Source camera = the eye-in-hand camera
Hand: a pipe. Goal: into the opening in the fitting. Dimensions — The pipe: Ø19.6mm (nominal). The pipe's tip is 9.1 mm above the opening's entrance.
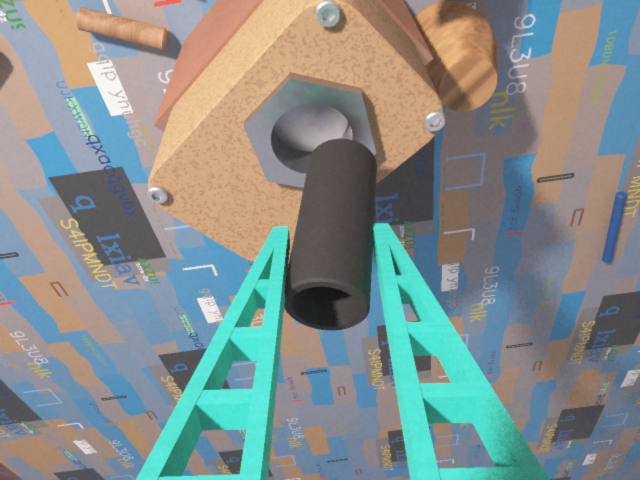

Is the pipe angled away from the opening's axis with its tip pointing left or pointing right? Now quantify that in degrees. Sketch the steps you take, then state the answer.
Tip at (342, 166)
30 mm back along its center line: (333, 244)
If it were straight, that would be at (353, 237)
The difference has a component of 20.8 px left
At about 4.09 px/mm, that's 20.8 / 4.09 = 5.1 mm
Its tail end leans asin(5.1 / 30) = 10° that way, so its tip points right
Answer: 10° right
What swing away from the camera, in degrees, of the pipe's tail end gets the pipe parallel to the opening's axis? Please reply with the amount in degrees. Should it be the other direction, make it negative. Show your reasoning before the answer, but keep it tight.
If it were straight, the pipe would be seen about 35° from end-on
It's seen about 39° from end-on
Its tail end leans 39 - 35 = 4° away from the camera, so its tip points towards the camera
Answer: -4
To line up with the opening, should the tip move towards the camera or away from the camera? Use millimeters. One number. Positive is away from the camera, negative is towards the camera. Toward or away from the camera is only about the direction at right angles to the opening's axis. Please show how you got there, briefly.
Tip at (342, 166), opening at (311, 140)
Gap along the axis ≈ 9.1 mm
Pushed straight in, it lands at (340, 149)
Its miss has a component of 12.2 px away from the camera
Scale that way ≈ 2.89 px/mm
Offset = 12.2 / 2.89 = 4.2 mm
Answer: -4.2
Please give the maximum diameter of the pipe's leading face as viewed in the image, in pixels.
68
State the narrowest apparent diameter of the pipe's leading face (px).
53
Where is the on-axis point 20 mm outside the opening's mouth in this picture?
(315, 180)
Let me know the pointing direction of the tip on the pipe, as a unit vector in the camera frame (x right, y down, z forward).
[0.10, -0.73, 0.68]
